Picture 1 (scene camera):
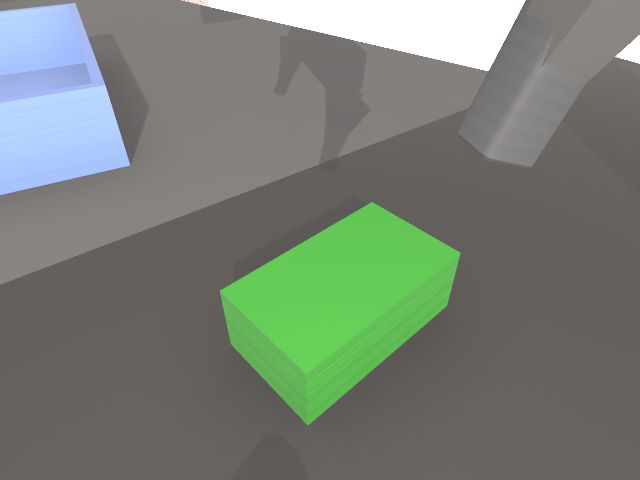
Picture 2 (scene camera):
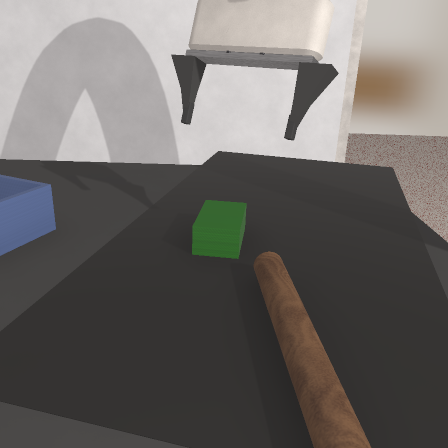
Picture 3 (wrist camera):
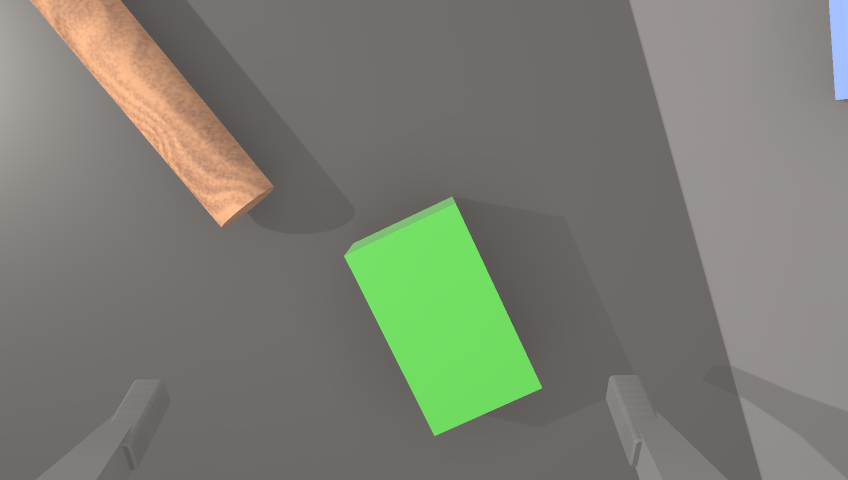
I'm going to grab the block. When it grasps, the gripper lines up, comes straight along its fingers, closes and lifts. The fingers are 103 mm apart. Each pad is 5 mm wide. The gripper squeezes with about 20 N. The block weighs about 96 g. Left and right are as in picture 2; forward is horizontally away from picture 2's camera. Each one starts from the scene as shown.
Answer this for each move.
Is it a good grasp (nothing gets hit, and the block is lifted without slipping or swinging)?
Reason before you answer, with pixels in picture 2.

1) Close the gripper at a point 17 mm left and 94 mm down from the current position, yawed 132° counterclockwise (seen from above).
Open fingertips: (205, 206) and (220, 246)
Their height above the table: 24 mm
Way in: a finger hits the block at (205, 202).
Answer: No

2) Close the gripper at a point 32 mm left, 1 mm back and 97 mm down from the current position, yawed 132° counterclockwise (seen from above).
Open fingertips: (192, 210) and (203, 250)
Their height above the table: 21 mm
Way in: clear.
The fingers overlap it by 11 mm from their tips.
They meet a corner or a slope.
That's too steep for friction to hold.
Answer: No
